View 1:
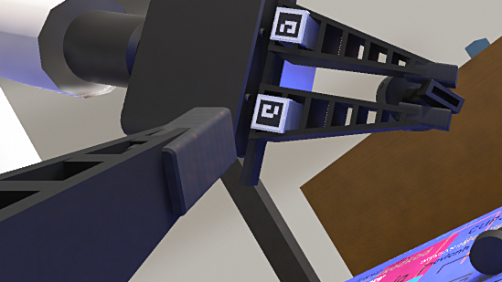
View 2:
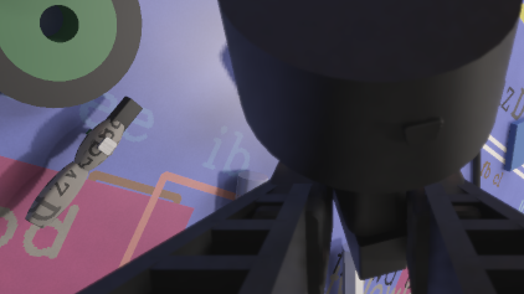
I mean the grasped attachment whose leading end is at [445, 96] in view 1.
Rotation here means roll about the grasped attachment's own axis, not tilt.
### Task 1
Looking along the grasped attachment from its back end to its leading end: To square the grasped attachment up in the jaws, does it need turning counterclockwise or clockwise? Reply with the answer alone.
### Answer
Clockwise

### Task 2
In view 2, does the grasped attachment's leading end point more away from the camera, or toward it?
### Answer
Away

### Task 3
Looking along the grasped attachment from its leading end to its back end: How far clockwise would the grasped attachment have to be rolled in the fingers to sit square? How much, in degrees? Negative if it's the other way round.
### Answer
-17
